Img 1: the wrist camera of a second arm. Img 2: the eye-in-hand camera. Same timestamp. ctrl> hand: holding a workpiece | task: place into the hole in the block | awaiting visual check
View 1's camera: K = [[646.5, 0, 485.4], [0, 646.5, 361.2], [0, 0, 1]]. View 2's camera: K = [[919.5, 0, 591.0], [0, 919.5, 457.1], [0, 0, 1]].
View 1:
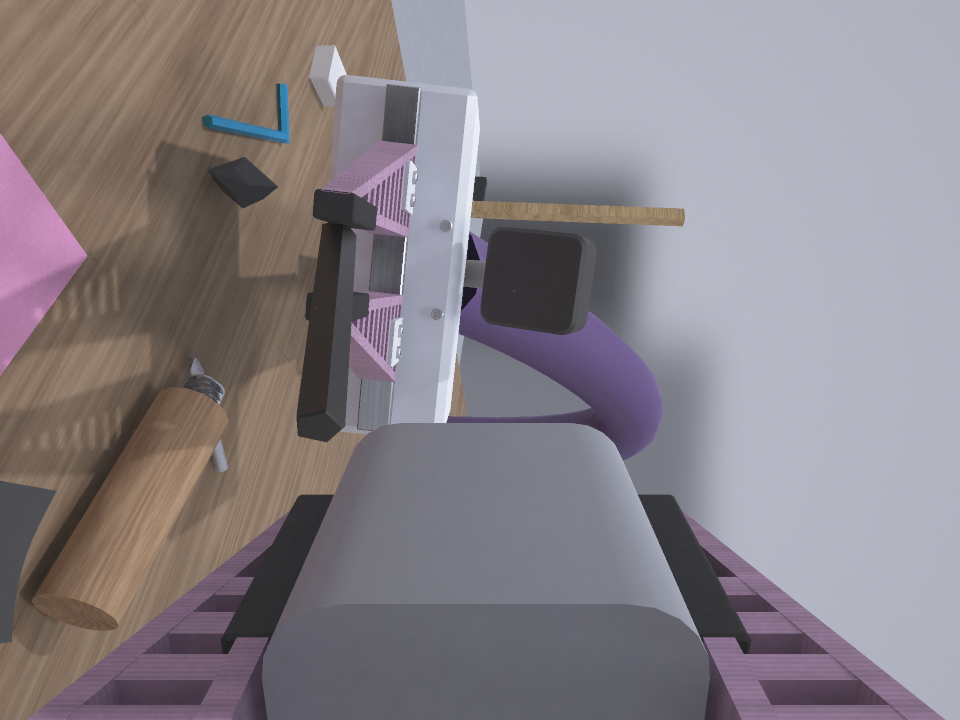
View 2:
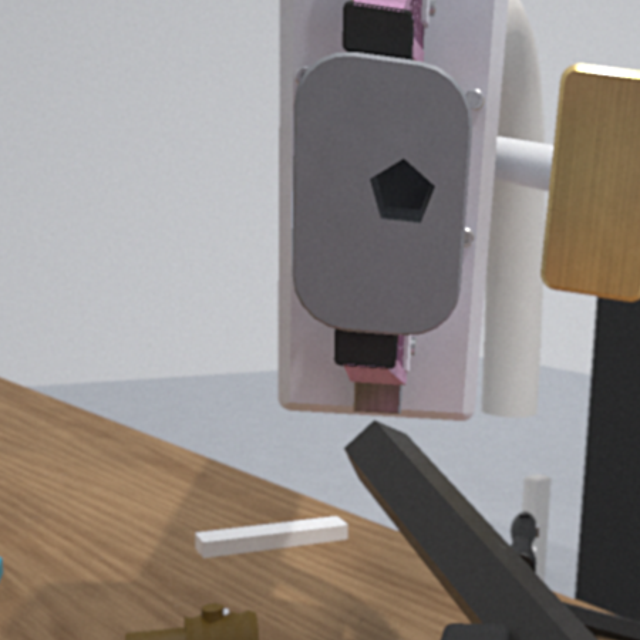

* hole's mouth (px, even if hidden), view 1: (496, 481)
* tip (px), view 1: (318, 427)
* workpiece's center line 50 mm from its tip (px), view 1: (333, 275)
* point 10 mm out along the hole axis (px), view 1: (495, 452)
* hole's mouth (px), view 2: (402, 193)
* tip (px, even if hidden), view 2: (374, 448)
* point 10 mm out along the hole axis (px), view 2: (401, 200)
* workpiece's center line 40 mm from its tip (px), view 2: (509, 606)
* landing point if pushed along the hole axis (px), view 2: (381, 398)
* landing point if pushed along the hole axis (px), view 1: (280, 492)
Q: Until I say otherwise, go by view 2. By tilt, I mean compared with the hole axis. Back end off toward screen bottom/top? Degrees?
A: Toward screen bottom, 9°
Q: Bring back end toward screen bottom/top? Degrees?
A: Toward screen top, 9°
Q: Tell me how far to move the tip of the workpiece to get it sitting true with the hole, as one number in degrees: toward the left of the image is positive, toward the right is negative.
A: -23°
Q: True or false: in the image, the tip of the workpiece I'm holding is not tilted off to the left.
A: False
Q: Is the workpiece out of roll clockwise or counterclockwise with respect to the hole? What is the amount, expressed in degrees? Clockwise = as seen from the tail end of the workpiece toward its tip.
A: counterclockwise, 7 degrees
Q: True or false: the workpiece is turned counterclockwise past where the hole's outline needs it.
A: True
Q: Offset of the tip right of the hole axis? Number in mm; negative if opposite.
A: -6
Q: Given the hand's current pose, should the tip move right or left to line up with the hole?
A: right
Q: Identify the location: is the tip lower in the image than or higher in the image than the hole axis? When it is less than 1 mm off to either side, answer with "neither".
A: lower
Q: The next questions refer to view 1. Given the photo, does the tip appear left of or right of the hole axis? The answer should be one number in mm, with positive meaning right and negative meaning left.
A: -32
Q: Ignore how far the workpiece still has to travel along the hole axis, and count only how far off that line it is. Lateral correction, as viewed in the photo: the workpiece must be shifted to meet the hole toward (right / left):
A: Right
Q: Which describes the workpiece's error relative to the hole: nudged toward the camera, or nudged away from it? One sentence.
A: It's nudged away from the camera.
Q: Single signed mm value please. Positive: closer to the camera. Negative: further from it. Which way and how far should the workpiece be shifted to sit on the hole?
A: 11
